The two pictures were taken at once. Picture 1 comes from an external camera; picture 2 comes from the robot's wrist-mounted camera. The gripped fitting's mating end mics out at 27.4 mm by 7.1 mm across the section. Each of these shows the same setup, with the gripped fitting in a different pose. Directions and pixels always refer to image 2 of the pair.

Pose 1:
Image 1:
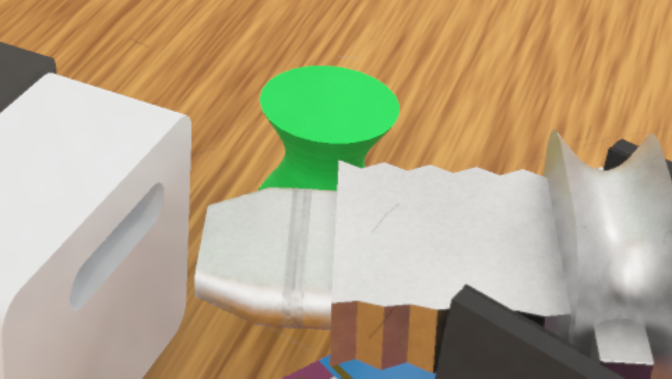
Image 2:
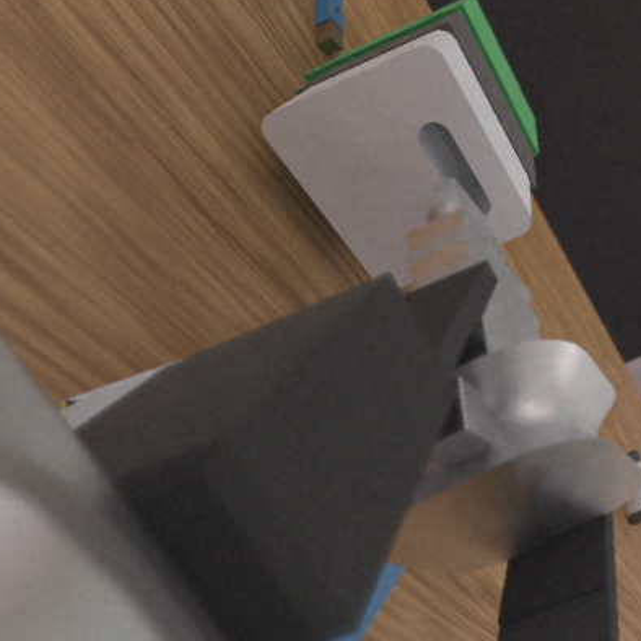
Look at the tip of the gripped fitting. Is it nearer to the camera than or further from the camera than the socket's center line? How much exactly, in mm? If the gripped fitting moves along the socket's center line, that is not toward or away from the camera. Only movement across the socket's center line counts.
Further, 2.1 mm
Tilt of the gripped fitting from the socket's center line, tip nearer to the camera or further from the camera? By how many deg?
Nearer, 13.3°
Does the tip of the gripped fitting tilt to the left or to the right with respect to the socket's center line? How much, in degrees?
Left, 15.3°
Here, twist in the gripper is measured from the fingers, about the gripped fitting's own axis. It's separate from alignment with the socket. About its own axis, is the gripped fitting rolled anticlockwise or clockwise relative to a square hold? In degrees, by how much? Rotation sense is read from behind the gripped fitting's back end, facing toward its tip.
Anticlockwise, 1.9°
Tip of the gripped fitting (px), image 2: (462, 204)
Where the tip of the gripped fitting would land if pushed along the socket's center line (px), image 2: (467, 183)

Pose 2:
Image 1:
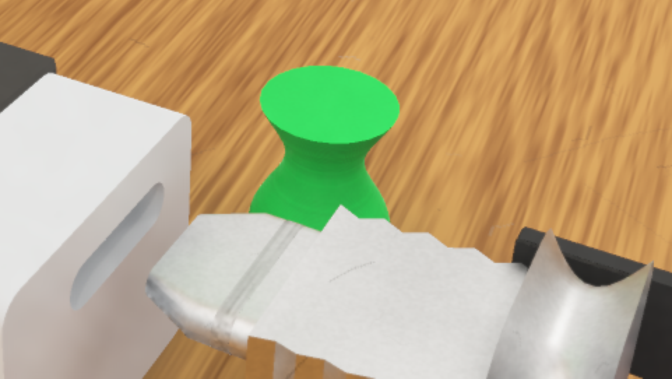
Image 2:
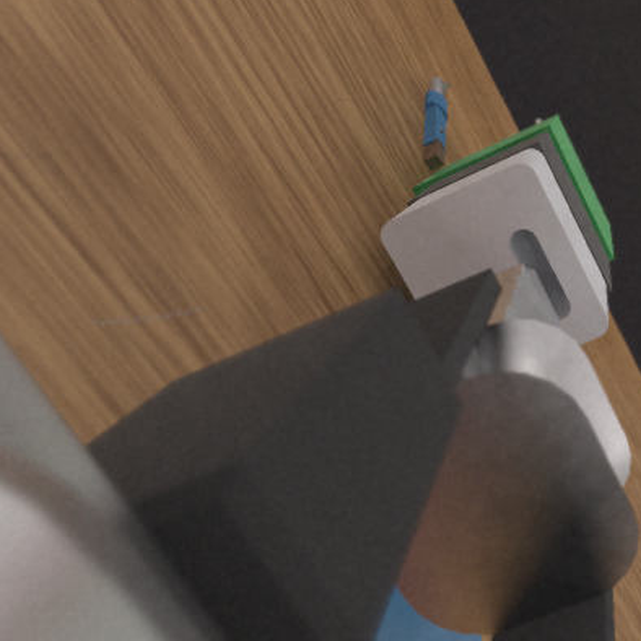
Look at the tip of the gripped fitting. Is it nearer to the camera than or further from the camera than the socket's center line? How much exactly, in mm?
Further, 3.1 mm
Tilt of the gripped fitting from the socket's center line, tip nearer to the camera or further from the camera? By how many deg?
Further, 0.4°
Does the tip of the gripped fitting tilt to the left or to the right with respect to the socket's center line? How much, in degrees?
Left, 0.1°
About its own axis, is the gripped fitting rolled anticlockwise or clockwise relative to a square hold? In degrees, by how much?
0.0°
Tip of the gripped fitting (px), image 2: (539, 299)
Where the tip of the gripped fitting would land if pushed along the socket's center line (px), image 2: (542, 287)

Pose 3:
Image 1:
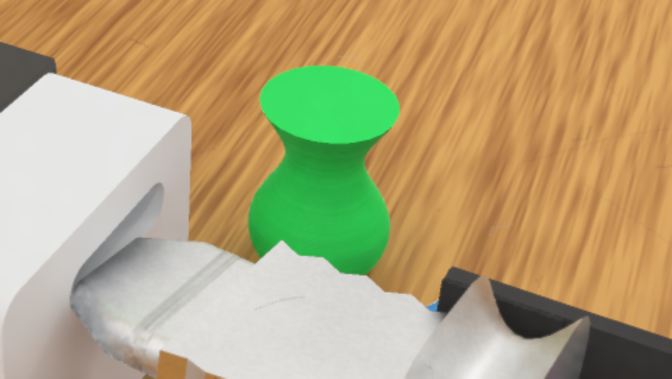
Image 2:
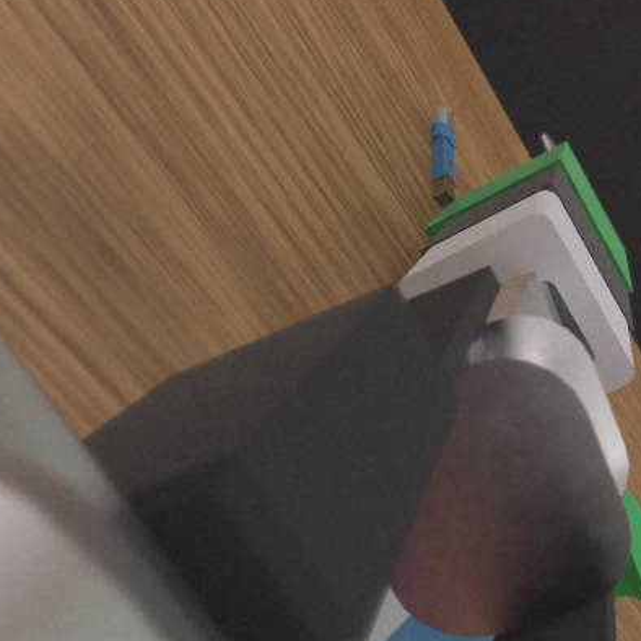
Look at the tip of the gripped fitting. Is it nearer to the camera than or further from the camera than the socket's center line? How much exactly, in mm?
Nearer, 3.6 mm
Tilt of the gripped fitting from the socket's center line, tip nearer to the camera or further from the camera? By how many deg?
Further, 4.4°
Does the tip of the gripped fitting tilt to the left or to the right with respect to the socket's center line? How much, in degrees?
Right, 3.2°
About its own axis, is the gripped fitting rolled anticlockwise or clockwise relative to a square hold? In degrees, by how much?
Clockwise, 3.4°
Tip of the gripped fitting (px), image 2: (548, 313)
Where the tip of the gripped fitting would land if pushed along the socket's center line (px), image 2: (548, 311)

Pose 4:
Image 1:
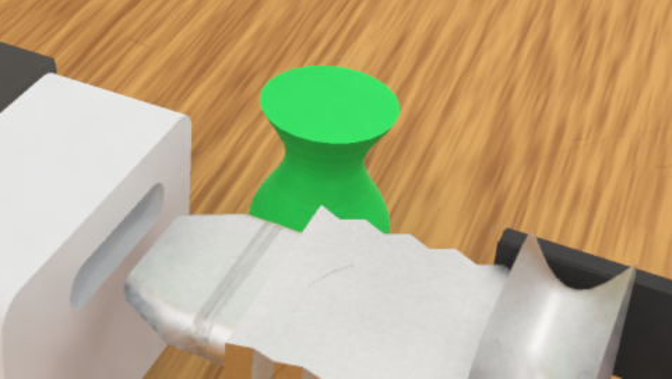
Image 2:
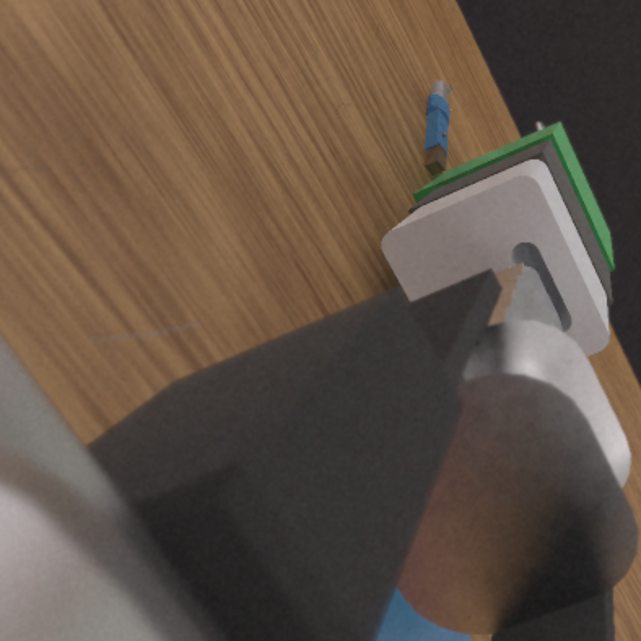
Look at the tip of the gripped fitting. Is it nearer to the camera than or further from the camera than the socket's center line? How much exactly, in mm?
0.0 mm
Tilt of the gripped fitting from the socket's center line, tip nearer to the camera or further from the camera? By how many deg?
0.0°
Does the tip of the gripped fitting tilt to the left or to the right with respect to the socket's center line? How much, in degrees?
0.0°
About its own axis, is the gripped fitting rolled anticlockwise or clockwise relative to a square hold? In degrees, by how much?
0.0°
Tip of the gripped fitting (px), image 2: (539, 298)
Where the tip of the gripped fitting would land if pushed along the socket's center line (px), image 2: (541, 289)

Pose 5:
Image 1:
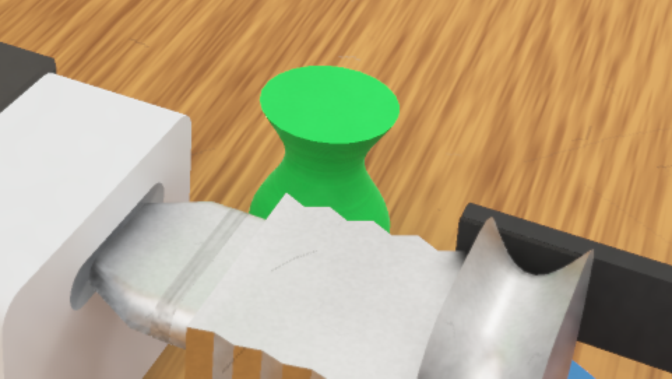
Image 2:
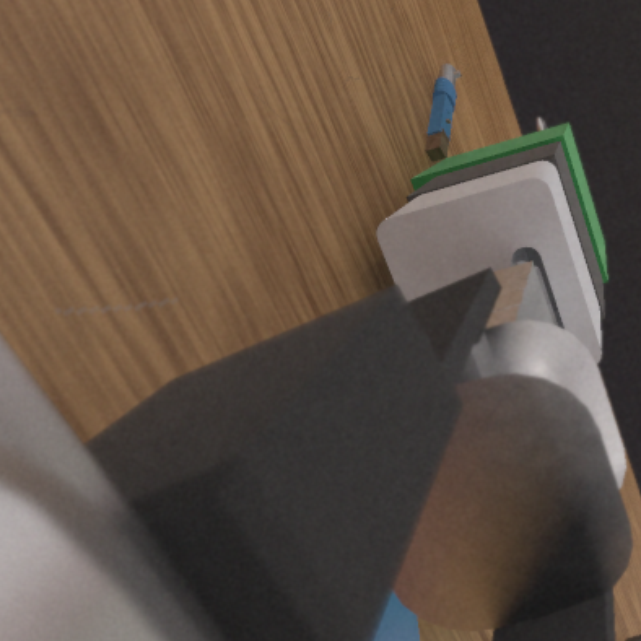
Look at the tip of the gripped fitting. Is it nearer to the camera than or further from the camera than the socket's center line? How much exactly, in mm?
Nearer, 0.1 mm
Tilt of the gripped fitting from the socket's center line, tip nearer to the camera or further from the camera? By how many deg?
0.0°
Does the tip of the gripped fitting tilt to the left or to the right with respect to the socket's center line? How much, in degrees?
0.0°
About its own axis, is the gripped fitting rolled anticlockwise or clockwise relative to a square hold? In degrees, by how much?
Clockwise, 7.3°
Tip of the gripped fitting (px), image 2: (539, 297)
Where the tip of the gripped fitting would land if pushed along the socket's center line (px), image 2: (539, 297)
